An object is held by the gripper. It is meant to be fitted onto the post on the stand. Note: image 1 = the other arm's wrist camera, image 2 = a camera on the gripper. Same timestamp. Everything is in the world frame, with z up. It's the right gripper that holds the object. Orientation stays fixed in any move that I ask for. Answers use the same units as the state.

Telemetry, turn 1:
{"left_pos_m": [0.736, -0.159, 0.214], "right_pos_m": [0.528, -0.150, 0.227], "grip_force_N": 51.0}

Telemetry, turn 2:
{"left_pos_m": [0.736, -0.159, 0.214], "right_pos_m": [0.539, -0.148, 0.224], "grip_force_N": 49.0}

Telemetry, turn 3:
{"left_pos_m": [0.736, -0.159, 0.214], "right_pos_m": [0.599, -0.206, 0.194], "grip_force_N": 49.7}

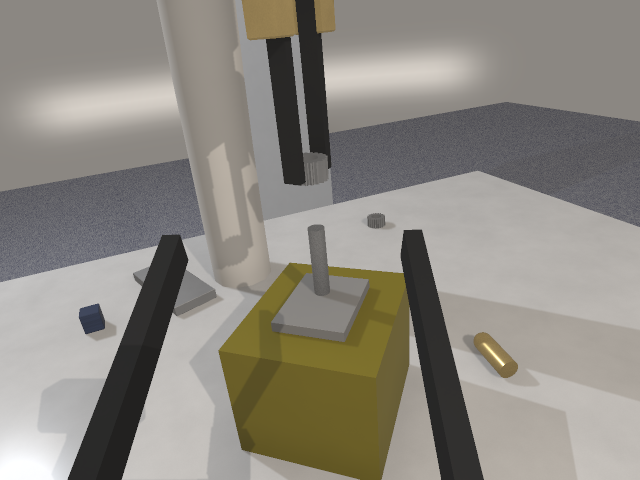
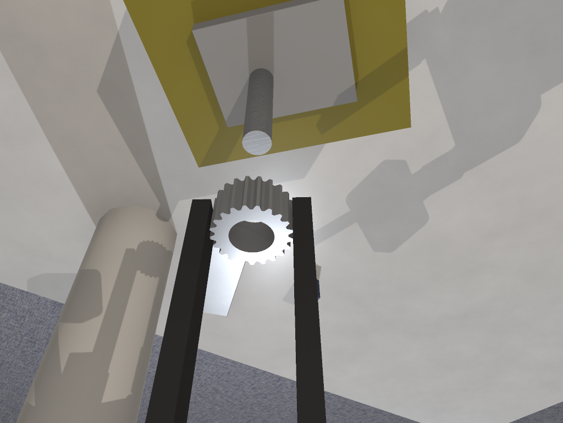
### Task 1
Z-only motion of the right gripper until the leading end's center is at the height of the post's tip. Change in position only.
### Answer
[0.000, 0.000, -0.035]
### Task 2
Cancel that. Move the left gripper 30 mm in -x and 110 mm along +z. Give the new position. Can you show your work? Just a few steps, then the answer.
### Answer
Now at [0.736, -0.159, 0.214]
Move by [-0.030, 0.000, 0.110]
x: 0.736 - 0.030 = 0.706
y: -0.159 + 0.000 = -0.159
z: 0.214 + 0.110 = 0.324
Final answer: [0.706, -0.159, 0.324]
